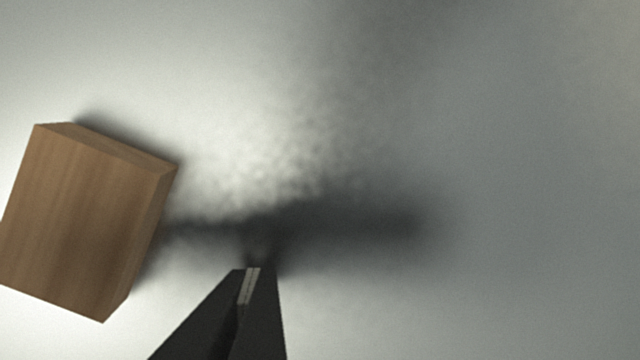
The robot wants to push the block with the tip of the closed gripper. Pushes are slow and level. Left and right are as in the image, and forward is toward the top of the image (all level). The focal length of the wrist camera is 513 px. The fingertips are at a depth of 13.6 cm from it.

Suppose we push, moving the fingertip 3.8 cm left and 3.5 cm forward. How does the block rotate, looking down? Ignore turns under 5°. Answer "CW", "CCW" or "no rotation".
CCW
